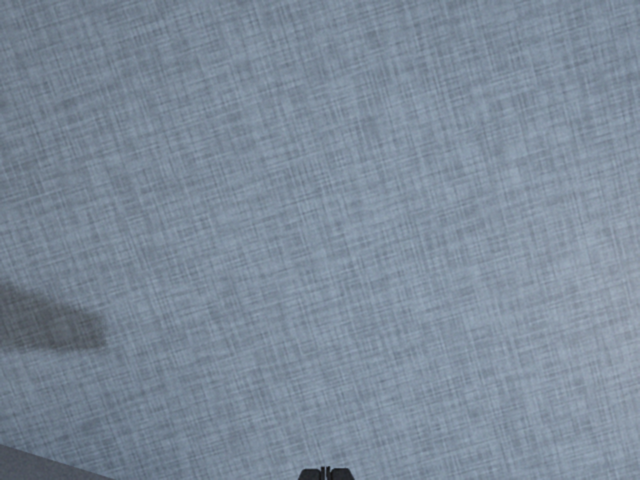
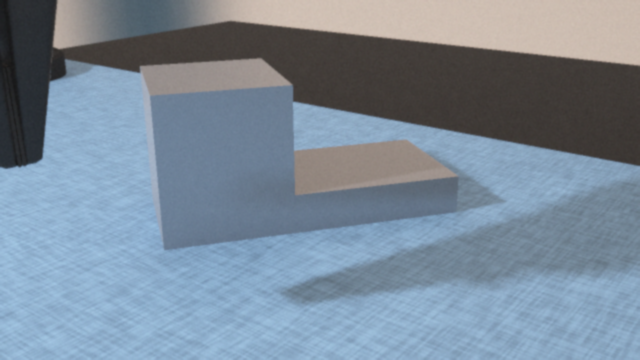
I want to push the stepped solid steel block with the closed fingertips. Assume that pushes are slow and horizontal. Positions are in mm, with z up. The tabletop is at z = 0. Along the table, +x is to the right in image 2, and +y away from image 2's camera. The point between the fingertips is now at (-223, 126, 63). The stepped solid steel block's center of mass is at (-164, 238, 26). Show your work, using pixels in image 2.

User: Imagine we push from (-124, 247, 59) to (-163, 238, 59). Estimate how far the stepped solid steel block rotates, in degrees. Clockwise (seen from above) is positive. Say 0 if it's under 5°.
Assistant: Center of mass: (256, 157)
Path: (344, 81) to (256, 86)
The line of the push goes through the center of mass.
That leaves almost no lever to turn it.
Answer: 0
